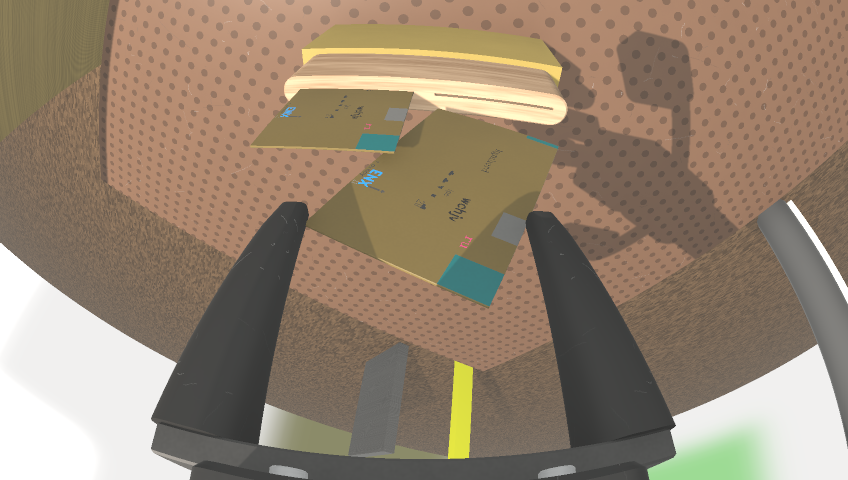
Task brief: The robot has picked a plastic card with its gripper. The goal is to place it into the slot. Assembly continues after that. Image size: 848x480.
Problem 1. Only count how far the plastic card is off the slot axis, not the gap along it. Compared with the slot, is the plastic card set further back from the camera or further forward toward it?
Further back
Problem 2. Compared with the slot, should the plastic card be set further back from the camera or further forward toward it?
Further forward
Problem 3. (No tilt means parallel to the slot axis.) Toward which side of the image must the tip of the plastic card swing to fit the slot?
Left
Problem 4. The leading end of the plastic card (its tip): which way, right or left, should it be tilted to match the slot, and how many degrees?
Left, 21°
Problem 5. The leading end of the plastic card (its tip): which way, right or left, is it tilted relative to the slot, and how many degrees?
Right, 21°
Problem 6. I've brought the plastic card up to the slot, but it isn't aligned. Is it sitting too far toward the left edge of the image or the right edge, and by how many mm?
The left edge, 1.1 mm
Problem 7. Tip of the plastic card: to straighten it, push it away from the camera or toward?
Toward
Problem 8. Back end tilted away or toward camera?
toward
